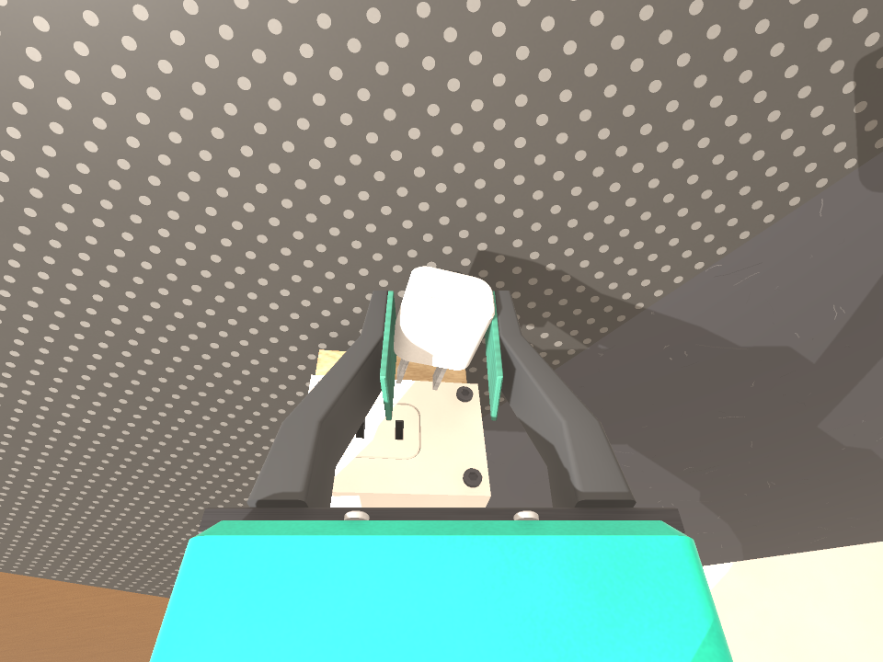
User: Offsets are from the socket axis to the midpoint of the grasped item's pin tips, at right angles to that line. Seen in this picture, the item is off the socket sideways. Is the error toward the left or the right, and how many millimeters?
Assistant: Toward the right, 9.8 mm

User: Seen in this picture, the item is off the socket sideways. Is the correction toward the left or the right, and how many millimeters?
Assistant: Toward the left, 9.8 mm

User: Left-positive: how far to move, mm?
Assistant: 9.8 mm

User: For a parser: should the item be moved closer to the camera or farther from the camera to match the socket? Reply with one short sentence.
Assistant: It should be moved closer to the camera.

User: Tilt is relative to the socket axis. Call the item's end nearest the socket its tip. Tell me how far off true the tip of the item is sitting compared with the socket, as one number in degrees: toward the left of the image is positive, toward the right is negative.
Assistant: 8°

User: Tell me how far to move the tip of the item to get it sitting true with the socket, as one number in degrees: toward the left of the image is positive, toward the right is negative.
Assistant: -8°

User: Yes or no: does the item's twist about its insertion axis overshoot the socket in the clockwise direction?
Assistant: Yes

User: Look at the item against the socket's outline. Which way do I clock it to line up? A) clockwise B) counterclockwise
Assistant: B

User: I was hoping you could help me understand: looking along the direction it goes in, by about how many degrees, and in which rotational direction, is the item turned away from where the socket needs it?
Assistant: 2° clockwise
